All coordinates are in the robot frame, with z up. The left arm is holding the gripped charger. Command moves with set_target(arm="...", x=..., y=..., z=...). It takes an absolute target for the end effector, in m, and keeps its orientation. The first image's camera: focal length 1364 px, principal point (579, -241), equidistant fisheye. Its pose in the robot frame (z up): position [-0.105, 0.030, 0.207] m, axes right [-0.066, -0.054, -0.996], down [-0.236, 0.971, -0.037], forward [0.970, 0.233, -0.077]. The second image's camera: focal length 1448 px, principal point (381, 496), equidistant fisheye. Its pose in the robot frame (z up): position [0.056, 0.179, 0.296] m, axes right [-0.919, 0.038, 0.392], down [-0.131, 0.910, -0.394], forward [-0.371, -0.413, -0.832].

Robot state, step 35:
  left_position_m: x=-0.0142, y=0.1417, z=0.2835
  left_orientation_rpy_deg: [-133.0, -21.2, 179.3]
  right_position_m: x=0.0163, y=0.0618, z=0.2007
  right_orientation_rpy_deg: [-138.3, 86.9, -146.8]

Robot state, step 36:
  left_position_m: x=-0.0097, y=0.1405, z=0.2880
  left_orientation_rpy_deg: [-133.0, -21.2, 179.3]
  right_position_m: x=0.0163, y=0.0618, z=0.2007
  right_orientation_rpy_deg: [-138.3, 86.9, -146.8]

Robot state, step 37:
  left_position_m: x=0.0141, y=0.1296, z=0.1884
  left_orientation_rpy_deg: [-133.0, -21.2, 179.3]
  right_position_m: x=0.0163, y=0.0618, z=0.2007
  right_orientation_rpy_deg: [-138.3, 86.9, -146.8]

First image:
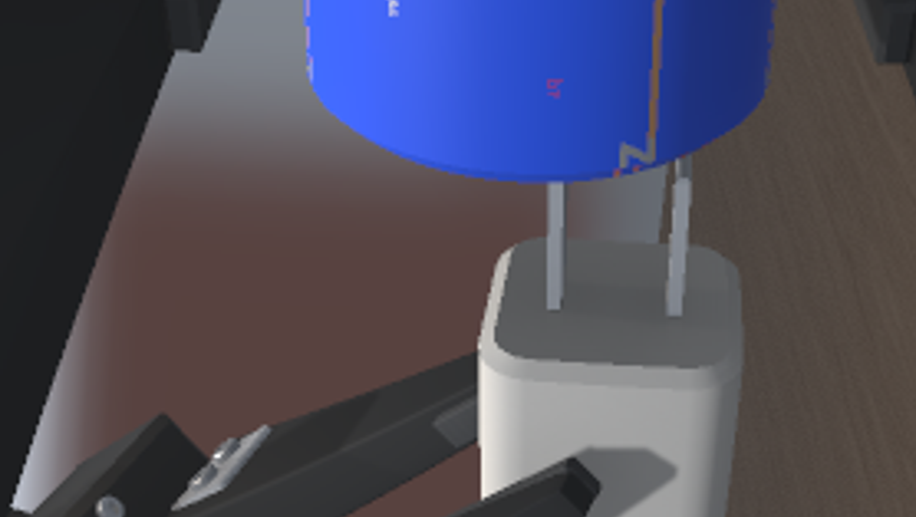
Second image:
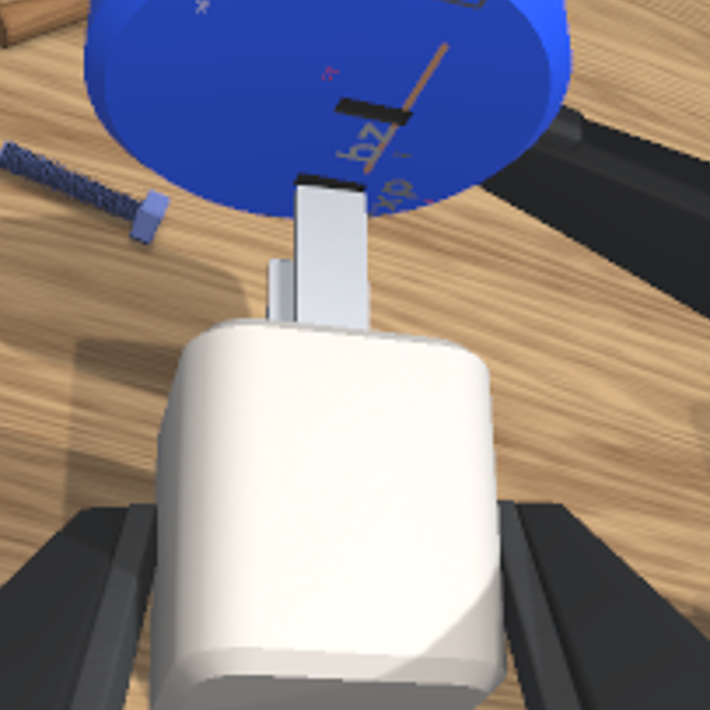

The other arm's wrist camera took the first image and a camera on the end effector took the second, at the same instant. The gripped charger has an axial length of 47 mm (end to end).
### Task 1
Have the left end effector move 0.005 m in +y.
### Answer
set_target(arm="left", x=0.0141, y=0.1346, z=0.1884)
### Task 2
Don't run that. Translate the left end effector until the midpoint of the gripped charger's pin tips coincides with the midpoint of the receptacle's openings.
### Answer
set_target(arm="left", x=0.0109, y=0.1207, z=0.1903)
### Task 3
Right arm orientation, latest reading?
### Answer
[-138.3, 86.9, -146.8]
